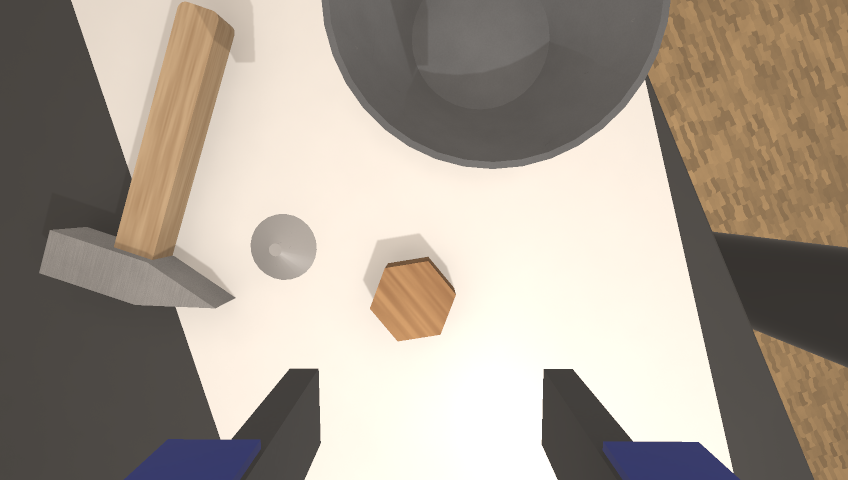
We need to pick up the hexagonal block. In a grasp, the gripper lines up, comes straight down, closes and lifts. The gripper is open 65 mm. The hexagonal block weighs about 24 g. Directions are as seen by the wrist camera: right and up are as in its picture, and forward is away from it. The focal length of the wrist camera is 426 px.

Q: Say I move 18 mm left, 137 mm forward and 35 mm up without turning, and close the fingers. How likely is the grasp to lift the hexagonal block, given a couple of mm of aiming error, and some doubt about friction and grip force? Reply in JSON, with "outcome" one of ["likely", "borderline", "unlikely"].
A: {"outcome": "borderline"}
